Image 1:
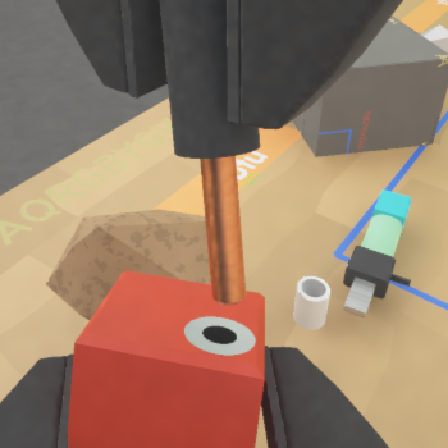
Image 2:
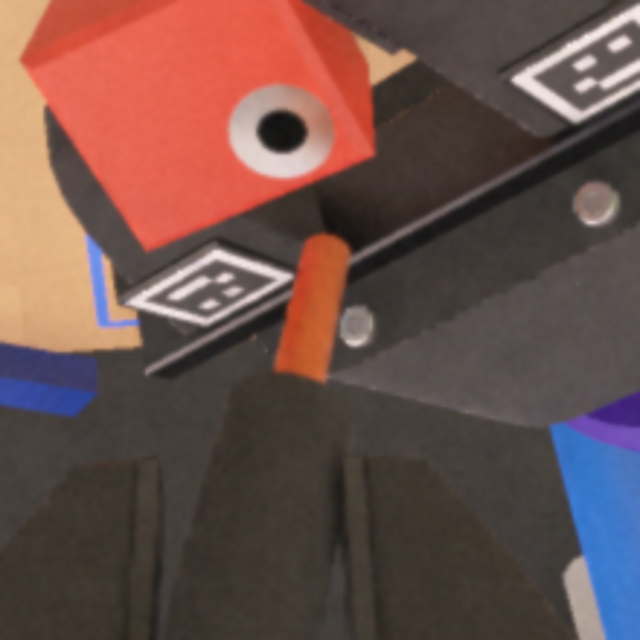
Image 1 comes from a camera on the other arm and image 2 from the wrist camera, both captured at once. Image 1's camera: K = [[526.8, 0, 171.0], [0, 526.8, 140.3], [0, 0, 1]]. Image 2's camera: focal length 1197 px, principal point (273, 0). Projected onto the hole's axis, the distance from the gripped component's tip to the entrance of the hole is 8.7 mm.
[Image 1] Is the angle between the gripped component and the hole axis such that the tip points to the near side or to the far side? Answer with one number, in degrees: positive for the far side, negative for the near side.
2

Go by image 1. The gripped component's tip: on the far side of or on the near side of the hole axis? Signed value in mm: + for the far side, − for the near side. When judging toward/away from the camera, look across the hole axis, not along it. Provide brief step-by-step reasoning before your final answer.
Image 1: tip at (229, 299), hole at (219, 335)
Image 2: tip at (327, 248), hole at (282, 131)
Let g be the gap along the axis, d the offset away from image 1's camera, and s the offset to the right in image 1
s ≈ 0.7 mm
In image 1 it looks 4.0 mm out along the axis: 0.88 g + 0.48 d = 4.0
In image 2 it looks 9.5 mm out along the axis: 0.5 g - 0.73 d - 0.47 s = 9.5
Solving: g = 8.7 mm, d = -7.5 mm
=> -7.5
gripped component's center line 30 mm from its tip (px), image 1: (207, 39)
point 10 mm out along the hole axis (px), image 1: (228, 264)
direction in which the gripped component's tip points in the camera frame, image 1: [0.10, 0.98, 0.17]
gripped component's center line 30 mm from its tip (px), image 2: (256, 568)
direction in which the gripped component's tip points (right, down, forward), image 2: [0.19, -0.50, 0.84]
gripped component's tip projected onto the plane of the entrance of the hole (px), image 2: (328, 191)
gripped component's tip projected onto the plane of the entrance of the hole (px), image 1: (221, 367)
